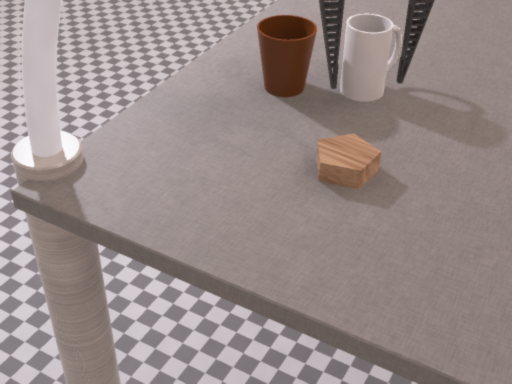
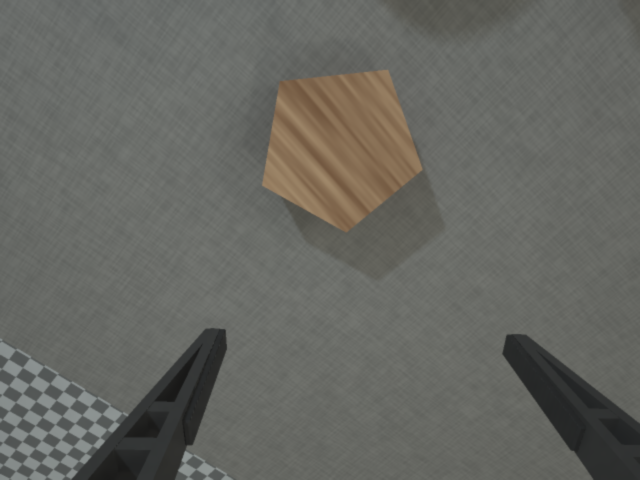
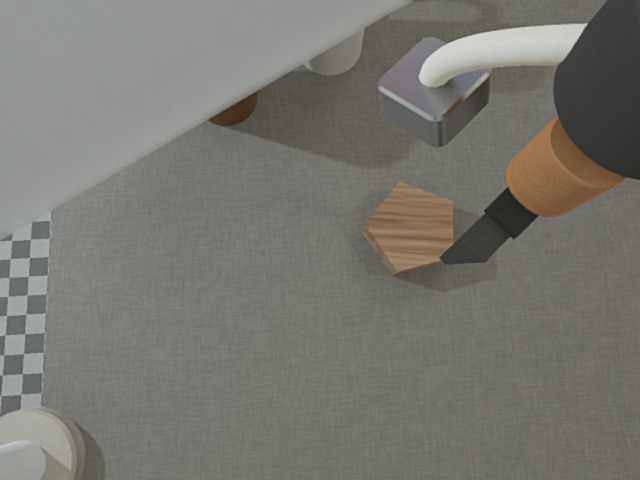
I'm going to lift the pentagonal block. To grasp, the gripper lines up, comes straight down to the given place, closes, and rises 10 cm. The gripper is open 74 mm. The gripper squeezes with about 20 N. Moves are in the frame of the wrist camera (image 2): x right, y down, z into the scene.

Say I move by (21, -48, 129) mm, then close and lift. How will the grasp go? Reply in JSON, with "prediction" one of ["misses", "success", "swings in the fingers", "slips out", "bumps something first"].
{"prediction": "bumps something first"}
